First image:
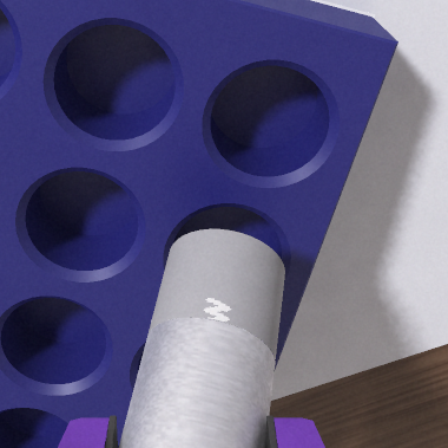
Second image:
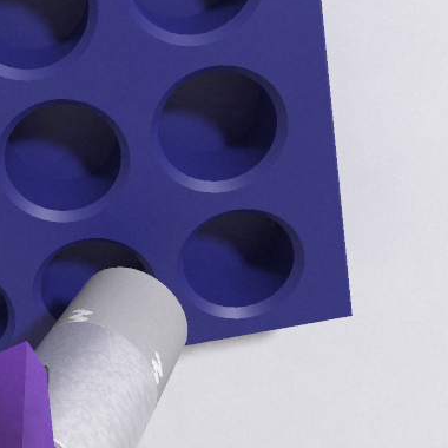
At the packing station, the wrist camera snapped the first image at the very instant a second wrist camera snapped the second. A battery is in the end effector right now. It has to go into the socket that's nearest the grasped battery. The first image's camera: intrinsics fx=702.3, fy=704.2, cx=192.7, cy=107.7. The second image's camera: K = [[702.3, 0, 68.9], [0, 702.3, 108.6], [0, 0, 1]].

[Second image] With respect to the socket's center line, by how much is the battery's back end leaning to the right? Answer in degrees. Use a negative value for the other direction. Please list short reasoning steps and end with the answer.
Leading end at (132, 316)
30 mm back along its center line: (78, 405)
If it were straight, that would be at (146, 416)
The difference has a component of 66.3 px to the left
At about 5.25 px/mm, that's 66.3 / 5.25 = 12.6 mm
Its back end leans asin(12.6 / 30) = 25° that way, so its leading end points to the right
So: -25
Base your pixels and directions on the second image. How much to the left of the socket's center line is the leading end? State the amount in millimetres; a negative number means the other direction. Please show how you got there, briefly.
Leading end at (132, 316), socket at (94, 292)
Gap along the axis ≈ 16.7 mm
Pushed straight in, it lands at (127, 275)
Its miss has a component of 33.8 px to the right
Scale that way ≈ 3.97 px/mm
Offset = 33.8 / 3.97 = 8.5 mm
So: -8.5
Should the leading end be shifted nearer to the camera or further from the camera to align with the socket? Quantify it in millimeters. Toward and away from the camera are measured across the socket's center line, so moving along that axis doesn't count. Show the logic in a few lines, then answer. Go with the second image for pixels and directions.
The second image: leading end at (132, 316), socket at (94, 292)
The first image: leading end at (226, 264), socket at (227, 260)
Let g be the gap along the axis, d the offset away from the second image's camera, and s the offset to the right in the second image
s ≈ 8.5 mm
In the second image it looks 5.7 mm out along the axis: 0.58 g + 0.82 d - 0.03 s = 5.7
In the first image it looks -0.2 mm across the axis (right is positive): 0.89 d + 0.45 s = -0.2
Solving: g = 16.7 mm, d = -4.5 mm
So: further, 4.5 mm
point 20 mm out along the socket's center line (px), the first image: (231, 310)
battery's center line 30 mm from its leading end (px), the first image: (202, 395)
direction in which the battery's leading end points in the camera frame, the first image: [0.19, -0.67, 0.72]
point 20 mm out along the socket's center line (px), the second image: (97, 345)
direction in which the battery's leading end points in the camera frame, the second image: [0.42, -0.32, 0.85]
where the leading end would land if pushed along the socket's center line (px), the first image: (223, 226)
